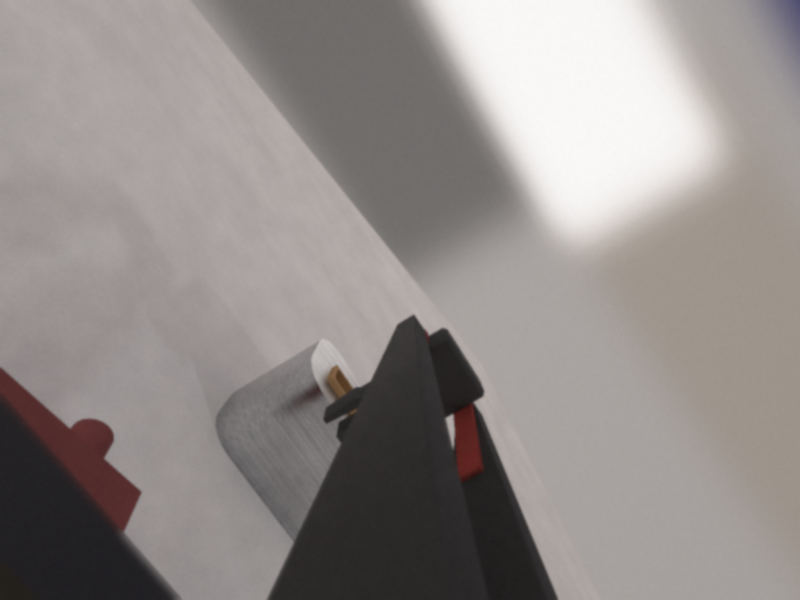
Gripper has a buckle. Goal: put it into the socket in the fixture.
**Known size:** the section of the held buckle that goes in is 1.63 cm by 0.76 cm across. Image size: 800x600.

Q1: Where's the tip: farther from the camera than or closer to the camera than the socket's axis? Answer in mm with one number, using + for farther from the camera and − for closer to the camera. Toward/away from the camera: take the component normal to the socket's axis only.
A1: -29.2

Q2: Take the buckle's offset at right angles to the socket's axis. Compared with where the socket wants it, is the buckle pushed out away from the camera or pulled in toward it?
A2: Pulled in

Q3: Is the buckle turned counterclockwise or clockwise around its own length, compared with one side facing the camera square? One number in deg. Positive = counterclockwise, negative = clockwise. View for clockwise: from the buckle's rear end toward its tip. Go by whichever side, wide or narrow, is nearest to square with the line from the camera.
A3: 22.1

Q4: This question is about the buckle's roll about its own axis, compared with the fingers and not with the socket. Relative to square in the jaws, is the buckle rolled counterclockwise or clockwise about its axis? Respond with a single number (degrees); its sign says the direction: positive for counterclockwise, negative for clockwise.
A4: 2.2
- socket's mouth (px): x=350, y=393
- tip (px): x=339, y=433
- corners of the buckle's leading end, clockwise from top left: x=325, y=407, x=354, y=446, x=353, y=461, x=323, y=419
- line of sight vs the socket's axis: 72.1°
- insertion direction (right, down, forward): [-0.85, 0.51, 0.16]
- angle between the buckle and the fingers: 93.6°
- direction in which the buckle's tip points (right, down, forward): [-0.85, 0.52, 0.12]
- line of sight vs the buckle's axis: 71.3°
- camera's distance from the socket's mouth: 19.1 cm
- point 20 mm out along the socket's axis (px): x=402, y=363
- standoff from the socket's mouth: 1.1 mm
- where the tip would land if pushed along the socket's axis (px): x=336, y=435
